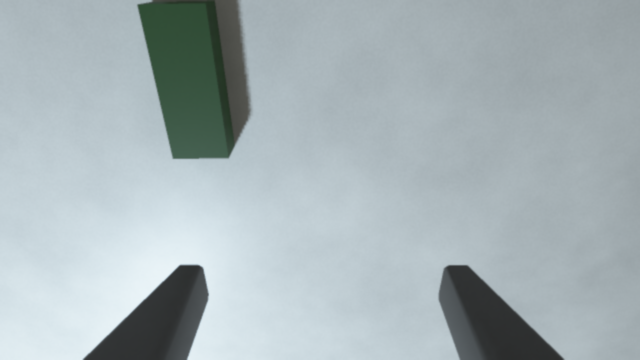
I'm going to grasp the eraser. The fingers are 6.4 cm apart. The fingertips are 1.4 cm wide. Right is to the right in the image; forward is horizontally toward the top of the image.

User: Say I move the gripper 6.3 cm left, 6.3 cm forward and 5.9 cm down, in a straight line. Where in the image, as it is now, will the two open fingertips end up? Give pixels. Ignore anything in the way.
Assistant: [35, 7] and [228, 6]

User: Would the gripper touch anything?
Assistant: No.
